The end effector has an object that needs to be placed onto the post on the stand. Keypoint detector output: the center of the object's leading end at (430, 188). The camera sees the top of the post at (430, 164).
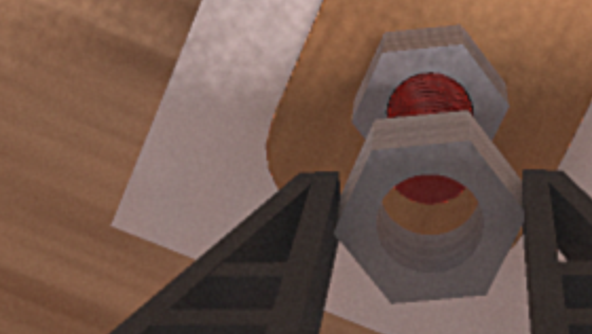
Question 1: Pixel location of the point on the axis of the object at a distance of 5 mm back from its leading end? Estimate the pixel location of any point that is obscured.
(430, 208)
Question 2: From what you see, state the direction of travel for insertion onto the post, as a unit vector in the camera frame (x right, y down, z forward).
[0.02, -0.29, 0.96]
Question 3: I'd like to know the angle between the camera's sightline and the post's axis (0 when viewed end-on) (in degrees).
22 degrees
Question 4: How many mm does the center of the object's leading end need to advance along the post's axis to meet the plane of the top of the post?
7 mm
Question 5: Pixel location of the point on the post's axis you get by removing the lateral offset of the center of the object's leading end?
(430, 189)
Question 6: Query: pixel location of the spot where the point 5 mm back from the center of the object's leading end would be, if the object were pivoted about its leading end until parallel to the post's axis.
(430, 209)
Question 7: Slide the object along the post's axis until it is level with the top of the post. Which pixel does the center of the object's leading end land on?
(430, 163)
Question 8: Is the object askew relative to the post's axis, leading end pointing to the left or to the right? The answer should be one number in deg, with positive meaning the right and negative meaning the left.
0
